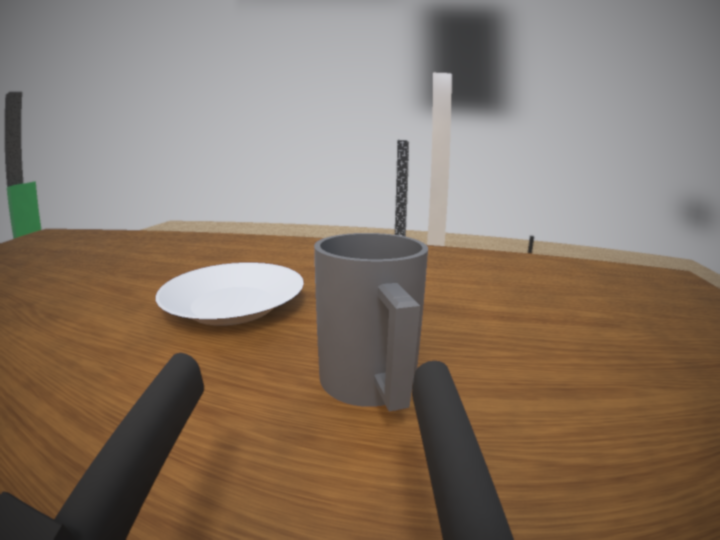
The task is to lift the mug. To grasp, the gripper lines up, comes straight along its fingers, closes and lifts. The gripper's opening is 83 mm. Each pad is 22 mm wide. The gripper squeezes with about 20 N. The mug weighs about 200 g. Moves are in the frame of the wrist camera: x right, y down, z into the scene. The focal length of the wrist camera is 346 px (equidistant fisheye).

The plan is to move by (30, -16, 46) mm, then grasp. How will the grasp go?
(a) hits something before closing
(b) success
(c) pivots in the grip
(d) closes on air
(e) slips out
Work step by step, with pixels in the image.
Open fingertips: (295, 322) and (457, 323)
Their height above the table: 68 mm
Way in: clear.
The fingers overlap it by 11 mm from their tips.
Width at the pads: 12 mm
Once gripped, the pads press on it head-on.
Weight: about 200 g
Center of mass: (372, 328)
The pads can hold that.
Answer: b

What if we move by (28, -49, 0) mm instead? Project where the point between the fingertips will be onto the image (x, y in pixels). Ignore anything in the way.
(377, 253)

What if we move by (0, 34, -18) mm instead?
(300, 483)

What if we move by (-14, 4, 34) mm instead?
(286, 366)

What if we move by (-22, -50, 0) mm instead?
(244, 249)
